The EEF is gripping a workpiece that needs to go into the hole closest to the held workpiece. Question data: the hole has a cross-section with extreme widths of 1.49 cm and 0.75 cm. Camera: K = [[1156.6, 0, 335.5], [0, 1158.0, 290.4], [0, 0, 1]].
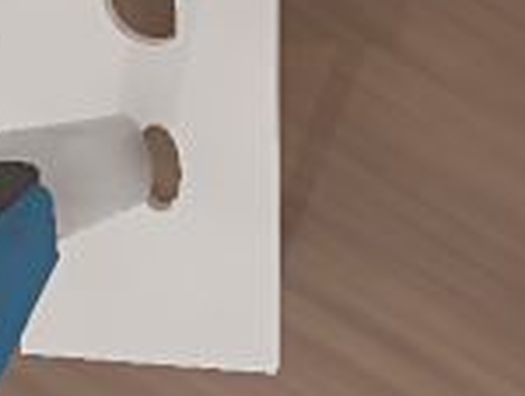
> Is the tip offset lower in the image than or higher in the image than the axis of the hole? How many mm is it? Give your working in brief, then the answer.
Tip at (131, 159), hole at (157, 168)
Gap along the axis ≈ 2.7 mm
Pushed straight in, it lands at (135, 152)
Its miss has a component of 15.3 px up in the image
Scale that way ≈ 6.0 px/mm
Offset = 15.3 / 6.0 = 2.6 mm
Final answer: Higher, 2.6 mm

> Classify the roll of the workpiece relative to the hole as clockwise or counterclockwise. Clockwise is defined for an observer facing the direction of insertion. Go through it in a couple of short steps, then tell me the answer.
Across its tip, its midline runs from (123, 120) to (138, 197)
Matched to the hole, that would run from (131, 120) to (130, 197)
So it's rolled about 12° counterclockwise
Final answer: Counterclockwise

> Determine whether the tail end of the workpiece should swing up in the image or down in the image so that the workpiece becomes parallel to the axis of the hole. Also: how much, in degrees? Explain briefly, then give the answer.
Tip at (131, 159)
30 mm back along its center line: (67, 178)
If it were straight, that would be at (70, 242)
The difference has a component of 60.8 px up in the image
At about 7.09 px/mm, that's 60.8 / 7.09 = 8.6 mm
Its tail end leans asin(8.6 / 30) = 17° that way, so its tip points down in the image
Final answer: Down, 17 degrees
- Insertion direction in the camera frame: [0.11, -0.46, 0.88]
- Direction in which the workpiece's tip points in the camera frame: [0.10, -0.19, 0.98]
